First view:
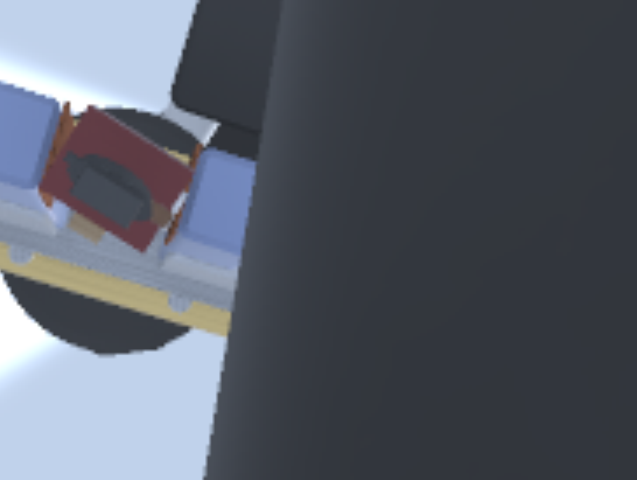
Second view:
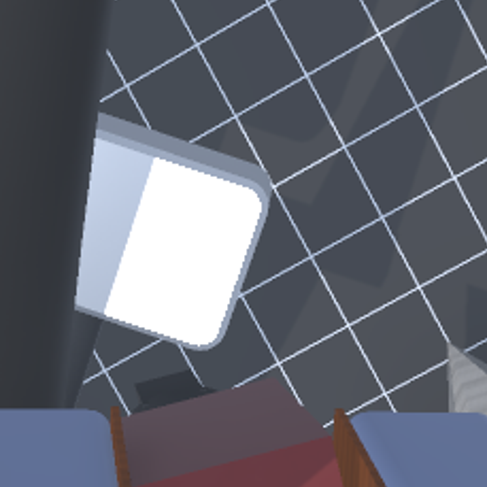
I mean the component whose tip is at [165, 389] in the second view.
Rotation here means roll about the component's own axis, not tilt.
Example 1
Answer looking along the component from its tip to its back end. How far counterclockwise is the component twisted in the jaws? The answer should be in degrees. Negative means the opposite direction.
-15
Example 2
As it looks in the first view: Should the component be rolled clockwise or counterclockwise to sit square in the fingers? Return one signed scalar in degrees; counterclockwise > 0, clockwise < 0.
15
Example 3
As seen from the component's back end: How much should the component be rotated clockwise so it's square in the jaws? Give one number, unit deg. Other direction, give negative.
15
